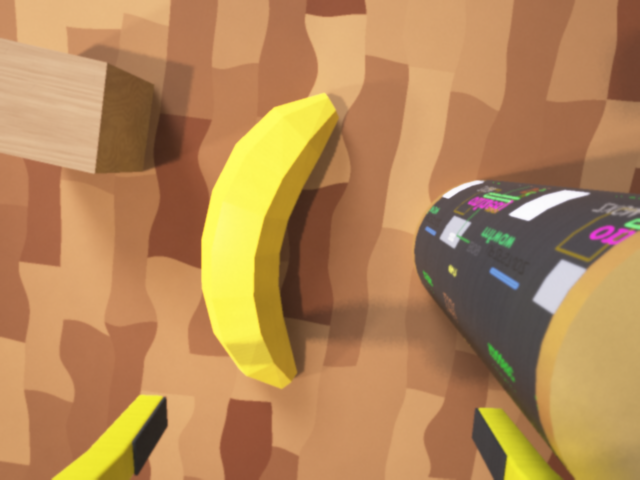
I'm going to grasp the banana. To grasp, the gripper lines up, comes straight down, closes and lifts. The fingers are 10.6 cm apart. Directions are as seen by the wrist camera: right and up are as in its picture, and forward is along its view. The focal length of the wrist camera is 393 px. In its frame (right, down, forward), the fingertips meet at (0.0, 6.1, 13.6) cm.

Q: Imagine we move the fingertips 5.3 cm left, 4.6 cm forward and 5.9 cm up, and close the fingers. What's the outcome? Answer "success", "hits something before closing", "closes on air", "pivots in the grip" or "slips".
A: success

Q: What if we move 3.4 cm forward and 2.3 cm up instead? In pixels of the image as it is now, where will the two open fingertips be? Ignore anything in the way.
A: (198, 323) and (442, 331)

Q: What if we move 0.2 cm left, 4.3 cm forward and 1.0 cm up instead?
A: (199, 349) and (430, 357)

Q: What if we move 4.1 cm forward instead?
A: (202, 372) and (437, 380)

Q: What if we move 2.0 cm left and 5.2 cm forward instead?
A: (169, 363) and (389, 371)

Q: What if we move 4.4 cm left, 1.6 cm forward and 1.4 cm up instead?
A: (70, 358) and (343, 368)

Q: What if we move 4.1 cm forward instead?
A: (202, 370) and (437, 379)
